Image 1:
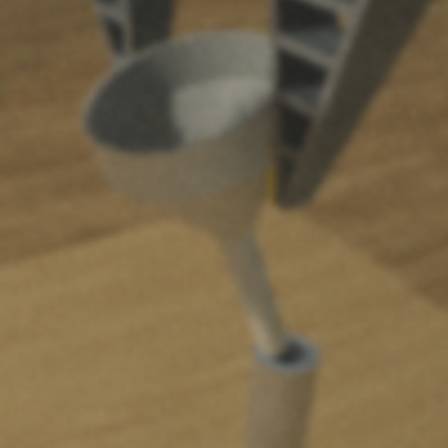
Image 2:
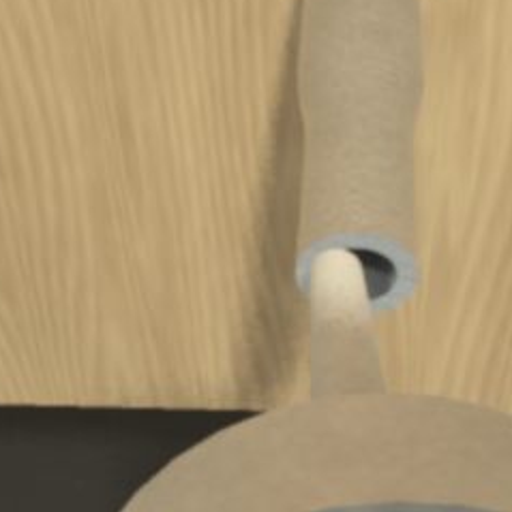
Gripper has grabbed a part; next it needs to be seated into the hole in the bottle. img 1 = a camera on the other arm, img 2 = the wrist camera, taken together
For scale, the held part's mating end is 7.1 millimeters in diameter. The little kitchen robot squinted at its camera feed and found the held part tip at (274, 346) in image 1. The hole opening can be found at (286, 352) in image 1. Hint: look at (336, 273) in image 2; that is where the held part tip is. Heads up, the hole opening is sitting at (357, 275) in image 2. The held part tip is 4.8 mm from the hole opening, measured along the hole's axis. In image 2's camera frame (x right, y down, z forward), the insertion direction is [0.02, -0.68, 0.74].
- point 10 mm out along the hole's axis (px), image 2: (355, 344)
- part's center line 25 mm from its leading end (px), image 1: (242, 254)
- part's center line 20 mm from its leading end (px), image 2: (345, 369)

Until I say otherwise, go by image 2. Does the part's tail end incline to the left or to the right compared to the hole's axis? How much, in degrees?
3.8° right

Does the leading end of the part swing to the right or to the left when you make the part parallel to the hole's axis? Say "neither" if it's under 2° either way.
right
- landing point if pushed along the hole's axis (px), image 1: (271, 365)

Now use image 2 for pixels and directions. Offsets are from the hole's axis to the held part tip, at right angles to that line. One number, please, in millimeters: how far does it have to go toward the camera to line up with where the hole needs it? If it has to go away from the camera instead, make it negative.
-5.6 mm

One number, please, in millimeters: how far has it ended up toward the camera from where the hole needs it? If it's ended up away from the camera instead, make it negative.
+5.6 mm

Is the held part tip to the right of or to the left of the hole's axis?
left

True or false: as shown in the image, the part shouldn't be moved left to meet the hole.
True

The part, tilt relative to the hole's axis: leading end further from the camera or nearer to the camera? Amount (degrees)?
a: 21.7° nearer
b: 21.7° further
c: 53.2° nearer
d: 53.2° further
b

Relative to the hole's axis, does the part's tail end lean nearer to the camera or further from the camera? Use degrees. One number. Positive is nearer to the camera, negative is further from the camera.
+21.7
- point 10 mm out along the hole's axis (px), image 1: (291, 312)
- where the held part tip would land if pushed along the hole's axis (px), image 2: (337, 240)

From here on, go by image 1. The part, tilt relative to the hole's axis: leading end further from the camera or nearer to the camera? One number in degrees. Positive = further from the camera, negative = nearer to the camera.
+11.7

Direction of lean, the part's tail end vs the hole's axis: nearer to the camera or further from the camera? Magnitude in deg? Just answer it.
11.7° nearer
